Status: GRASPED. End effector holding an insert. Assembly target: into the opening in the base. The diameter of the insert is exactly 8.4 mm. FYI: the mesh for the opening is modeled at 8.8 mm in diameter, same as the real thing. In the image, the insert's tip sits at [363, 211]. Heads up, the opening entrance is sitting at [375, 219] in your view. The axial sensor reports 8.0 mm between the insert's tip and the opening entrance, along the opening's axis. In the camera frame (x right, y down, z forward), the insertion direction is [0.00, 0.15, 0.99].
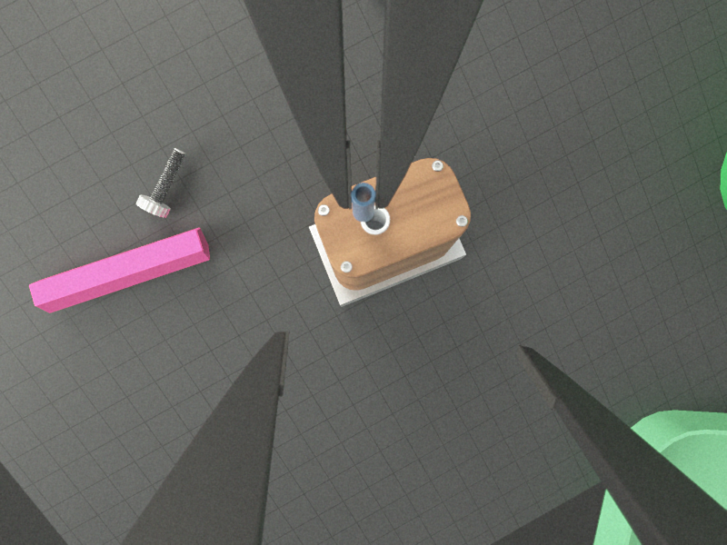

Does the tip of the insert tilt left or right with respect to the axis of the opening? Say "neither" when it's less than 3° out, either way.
neither
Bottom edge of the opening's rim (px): [375, 230]
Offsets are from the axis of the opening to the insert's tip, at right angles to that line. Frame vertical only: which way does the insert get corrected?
Toward the bottom
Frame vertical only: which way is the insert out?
Toward the top
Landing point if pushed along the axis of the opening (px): [363, 216]
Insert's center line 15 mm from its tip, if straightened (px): [363, 200]
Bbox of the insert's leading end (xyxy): [352, 201, 374, 222]
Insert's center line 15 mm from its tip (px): [363, 200]
